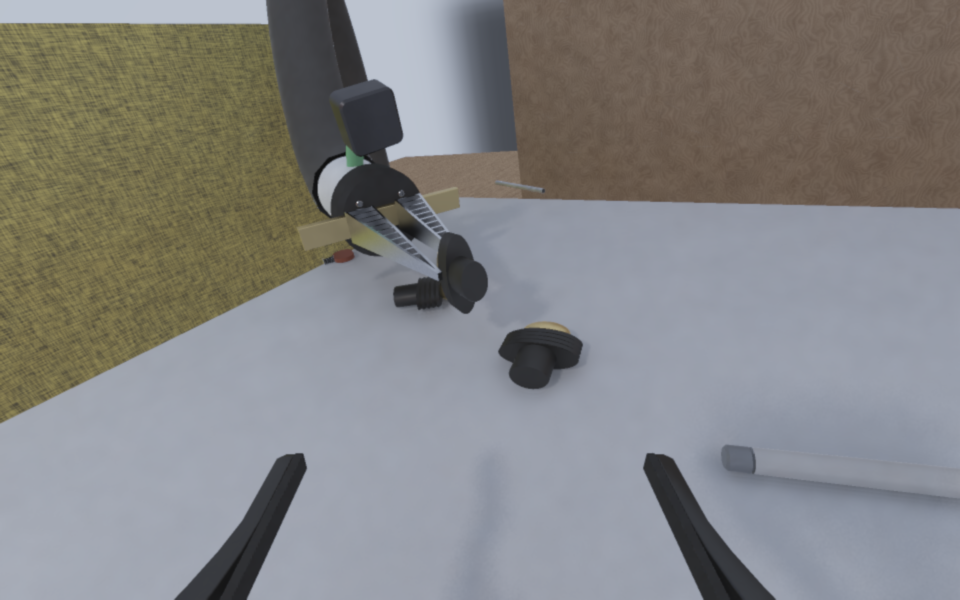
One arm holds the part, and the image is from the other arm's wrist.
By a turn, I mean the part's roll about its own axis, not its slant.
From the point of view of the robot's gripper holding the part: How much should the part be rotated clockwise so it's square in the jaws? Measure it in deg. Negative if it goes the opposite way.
5
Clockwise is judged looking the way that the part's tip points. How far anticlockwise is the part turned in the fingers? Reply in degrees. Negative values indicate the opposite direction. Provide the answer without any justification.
5
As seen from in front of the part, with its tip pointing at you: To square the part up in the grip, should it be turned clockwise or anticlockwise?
Anticlockwise
